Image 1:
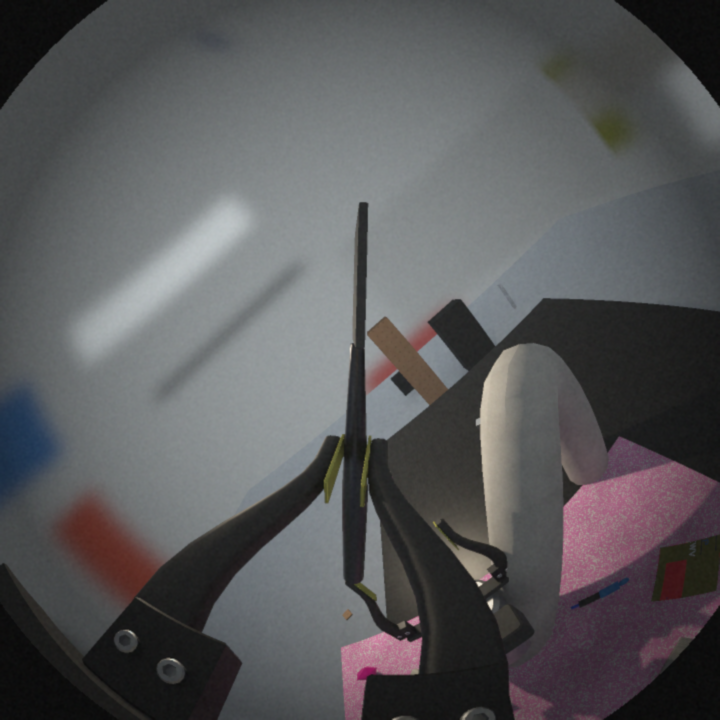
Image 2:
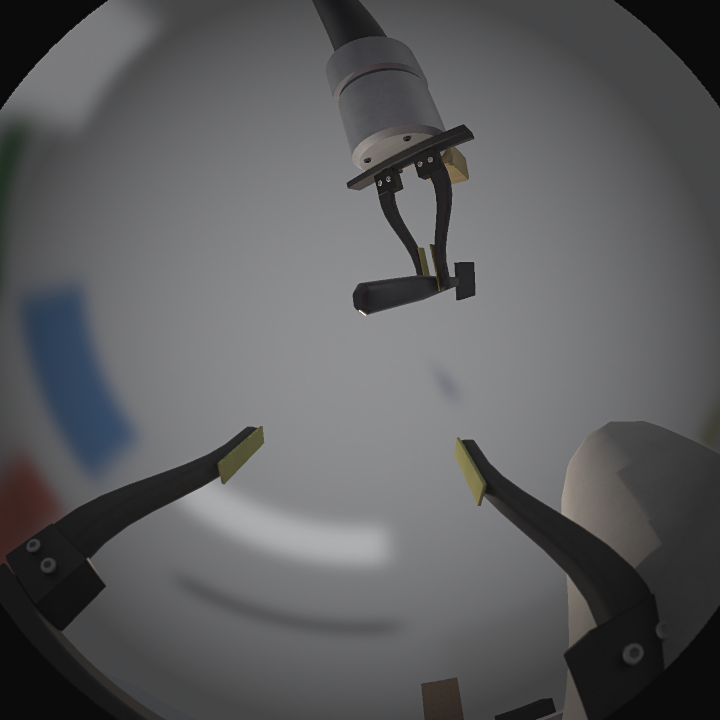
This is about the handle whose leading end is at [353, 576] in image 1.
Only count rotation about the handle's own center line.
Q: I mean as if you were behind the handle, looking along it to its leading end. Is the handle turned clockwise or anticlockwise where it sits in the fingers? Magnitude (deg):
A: Anticlockwise, 8°
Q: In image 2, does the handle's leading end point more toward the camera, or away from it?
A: Toward
